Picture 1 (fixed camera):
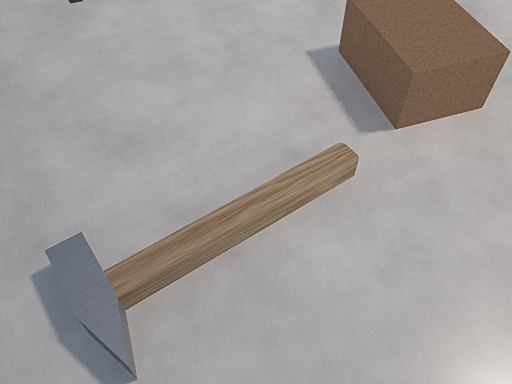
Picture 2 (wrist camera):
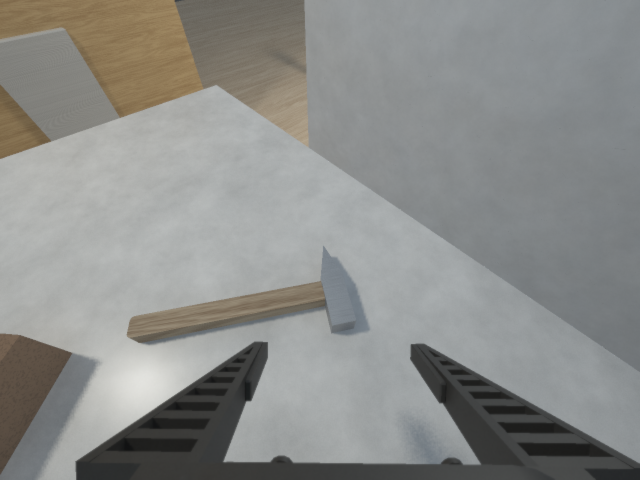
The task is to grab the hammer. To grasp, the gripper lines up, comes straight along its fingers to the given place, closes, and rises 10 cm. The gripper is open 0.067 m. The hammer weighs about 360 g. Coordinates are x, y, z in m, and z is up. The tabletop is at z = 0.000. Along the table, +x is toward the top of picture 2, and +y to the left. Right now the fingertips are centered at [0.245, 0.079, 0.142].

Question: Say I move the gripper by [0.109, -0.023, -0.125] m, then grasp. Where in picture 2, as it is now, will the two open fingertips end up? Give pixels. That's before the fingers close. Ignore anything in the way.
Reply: [317, 275] and [378, 275]

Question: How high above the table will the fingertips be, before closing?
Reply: 0.017 m

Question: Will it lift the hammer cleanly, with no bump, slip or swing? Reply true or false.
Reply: true
